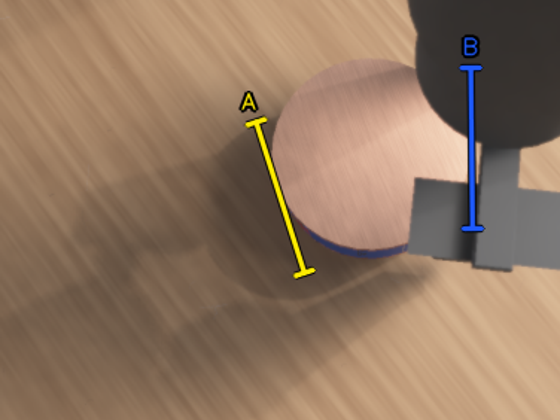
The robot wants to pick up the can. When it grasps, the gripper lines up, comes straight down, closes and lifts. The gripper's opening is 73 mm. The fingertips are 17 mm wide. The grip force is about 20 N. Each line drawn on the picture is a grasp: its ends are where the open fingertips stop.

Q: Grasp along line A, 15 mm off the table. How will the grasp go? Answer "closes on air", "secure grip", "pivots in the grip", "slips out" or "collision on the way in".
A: slips out
